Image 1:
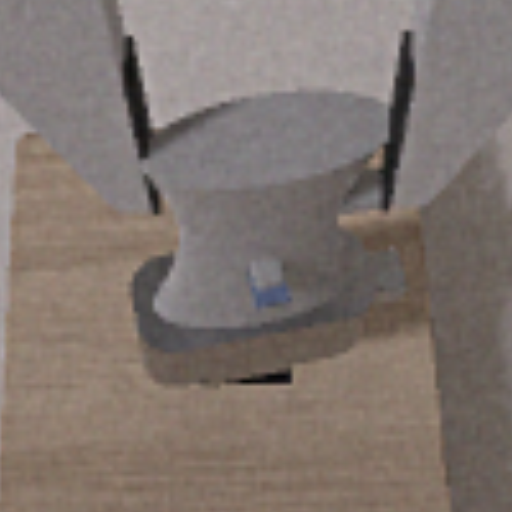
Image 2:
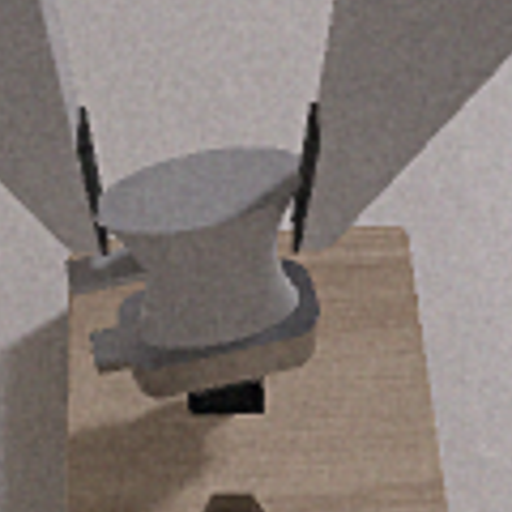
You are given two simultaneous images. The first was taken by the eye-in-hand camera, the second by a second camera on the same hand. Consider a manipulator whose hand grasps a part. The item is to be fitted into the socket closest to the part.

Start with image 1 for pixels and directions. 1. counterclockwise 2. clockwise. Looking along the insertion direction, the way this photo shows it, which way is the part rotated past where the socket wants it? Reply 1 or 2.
1
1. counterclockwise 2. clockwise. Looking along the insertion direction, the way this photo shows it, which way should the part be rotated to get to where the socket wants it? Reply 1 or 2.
2
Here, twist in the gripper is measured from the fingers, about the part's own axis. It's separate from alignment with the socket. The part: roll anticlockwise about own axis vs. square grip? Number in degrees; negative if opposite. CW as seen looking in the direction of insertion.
11
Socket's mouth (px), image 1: [246, 364]
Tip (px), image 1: [245, 362]
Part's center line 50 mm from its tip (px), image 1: [259, 229]
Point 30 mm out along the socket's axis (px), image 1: [245, 297]
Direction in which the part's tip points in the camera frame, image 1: [-0.04, 0.44, 0.90]
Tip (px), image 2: [226, 375]
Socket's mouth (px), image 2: [226, 398]
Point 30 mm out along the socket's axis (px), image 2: [224, 345]
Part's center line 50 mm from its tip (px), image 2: [210, 264]
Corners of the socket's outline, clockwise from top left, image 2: [189, 385], [261, 381], [263, 411], [190, 415]
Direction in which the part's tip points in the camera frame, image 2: [0.07, 0.44, 0.89]
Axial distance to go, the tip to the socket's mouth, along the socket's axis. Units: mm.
Unclear from this far: probably 2 to 22 mm. A closer look would help.
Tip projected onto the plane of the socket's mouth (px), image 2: [226, 387]
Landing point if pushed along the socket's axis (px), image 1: [245, 376]
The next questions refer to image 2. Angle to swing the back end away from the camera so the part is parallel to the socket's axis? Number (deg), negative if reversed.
0
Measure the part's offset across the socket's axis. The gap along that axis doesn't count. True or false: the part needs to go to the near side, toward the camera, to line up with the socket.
True
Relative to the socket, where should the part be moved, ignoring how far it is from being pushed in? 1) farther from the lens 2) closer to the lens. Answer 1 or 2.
2
